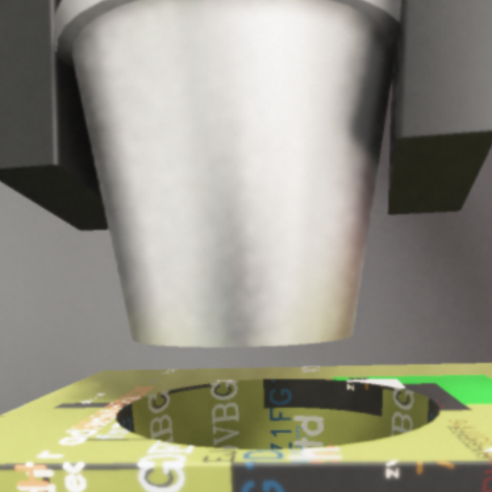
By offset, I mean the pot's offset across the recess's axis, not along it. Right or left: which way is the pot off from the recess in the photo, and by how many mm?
Left, 3.9 mm
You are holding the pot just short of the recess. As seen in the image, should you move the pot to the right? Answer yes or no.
Yes
